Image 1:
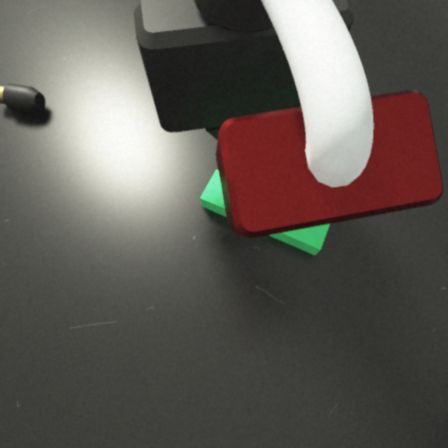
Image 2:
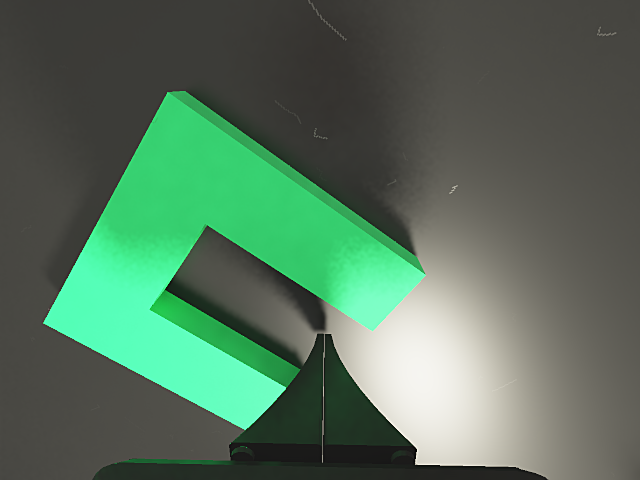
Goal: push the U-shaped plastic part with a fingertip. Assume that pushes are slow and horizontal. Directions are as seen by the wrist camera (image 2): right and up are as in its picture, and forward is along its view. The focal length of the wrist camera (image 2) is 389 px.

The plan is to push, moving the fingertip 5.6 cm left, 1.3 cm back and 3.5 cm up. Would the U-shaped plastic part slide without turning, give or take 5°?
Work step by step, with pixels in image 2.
The push goes from (324, 340) to (150, 241).
In image 2, it goes mostly left.
The center of mass is at (218, 281).
The push's line passes through the center of mass.
Pushing left, through the center of mass, slides it with almost no turn.
Answer: Yes.
